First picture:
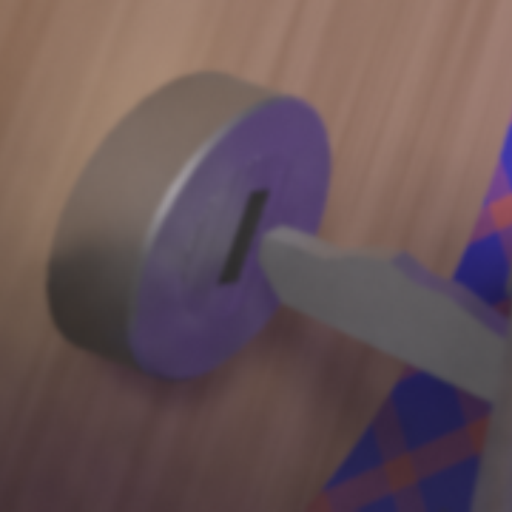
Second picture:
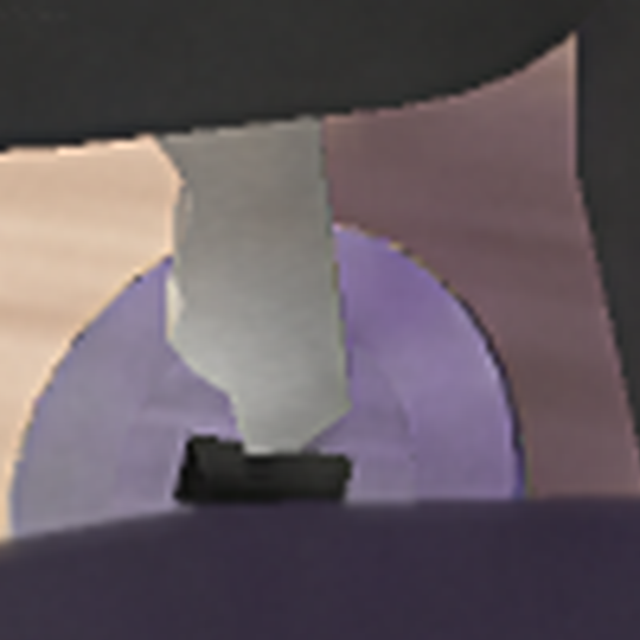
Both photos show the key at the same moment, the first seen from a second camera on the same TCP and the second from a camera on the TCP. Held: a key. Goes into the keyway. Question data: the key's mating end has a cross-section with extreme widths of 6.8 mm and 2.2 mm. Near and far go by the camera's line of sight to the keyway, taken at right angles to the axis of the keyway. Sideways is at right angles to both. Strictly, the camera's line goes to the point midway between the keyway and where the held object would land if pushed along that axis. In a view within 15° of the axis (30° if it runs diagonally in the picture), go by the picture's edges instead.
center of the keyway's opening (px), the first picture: (243, 236)
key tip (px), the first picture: (270, 242)
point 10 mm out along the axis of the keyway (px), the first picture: (354, 277)
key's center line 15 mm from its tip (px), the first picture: (431, 316)
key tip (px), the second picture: (272, 423)
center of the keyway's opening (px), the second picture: (263, 480)
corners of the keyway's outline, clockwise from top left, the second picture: (189, 433), (355, 458), (340, 529), (171, 503)
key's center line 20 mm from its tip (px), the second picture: (235, 184)
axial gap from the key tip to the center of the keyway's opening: 1 mm
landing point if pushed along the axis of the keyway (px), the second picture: (276, 438)
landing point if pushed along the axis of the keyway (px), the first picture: (256, 237)
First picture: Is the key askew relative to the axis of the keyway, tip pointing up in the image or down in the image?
up
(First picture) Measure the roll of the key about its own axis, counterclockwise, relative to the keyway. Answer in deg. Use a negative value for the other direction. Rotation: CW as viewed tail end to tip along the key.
16
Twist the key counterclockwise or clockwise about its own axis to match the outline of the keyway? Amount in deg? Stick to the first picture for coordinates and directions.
16° clockwise
